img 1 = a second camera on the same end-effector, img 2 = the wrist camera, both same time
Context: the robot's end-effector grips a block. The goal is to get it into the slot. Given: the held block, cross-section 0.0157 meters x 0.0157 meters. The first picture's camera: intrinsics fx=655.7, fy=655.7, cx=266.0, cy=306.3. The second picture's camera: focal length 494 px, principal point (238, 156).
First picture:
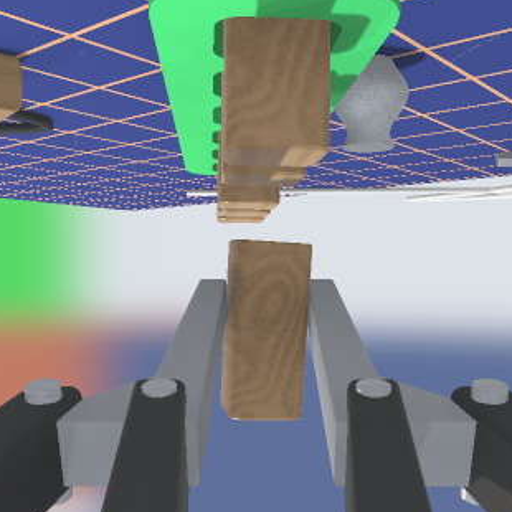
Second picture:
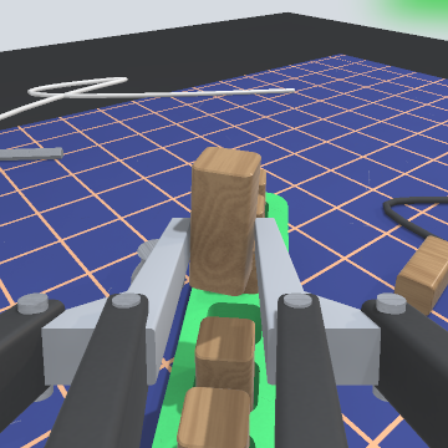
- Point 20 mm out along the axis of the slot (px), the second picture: (233, 274)
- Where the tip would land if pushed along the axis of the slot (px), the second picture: (222, 351)
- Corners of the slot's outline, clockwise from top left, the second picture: (209, 301), (263, 304), (261, 346), (201, 342)
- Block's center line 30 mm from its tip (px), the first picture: (261, 380)
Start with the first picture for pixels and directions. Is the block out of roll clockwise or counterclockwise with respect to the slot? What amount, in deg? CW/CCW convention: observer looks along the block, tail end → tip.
Clockwise, 8°
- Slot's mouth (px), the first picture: (254, 116)
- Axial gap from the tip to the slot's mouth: 29.3 mm
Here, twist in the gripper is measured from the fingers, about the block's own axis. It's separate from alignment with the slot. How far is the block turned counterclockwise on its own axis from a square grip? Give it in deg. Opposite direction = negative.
-13
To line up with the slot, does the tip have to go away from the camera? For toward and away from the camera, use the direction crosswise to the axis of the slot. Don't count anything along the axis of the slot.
Yes
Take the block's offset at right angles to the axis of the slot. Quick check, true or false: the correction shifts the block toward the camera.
False
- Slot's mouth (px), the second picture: (233, 322)
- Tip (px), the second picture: (221, 276)
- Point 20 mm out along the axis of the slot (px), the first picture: (254, 204)
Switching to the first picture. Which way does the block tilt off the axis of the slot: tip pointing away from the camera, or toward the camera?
Toward
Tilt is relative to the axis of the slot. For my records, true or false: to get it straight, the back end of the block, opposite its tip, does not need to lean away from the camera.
True
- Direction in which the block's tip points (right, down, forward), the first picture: [0.06, -1.00, -0.08]
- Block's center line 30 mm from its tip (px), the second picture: (226, 183)
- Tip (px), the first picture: (269, 241)
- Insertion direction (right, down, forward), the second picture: [0.00, 0.91, 0.42]
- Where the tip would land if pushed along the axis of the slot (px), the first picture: (270, 102)
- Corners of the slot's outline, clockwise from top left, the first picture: (212, 104), (301, 106), (290, 126), (212, 125)
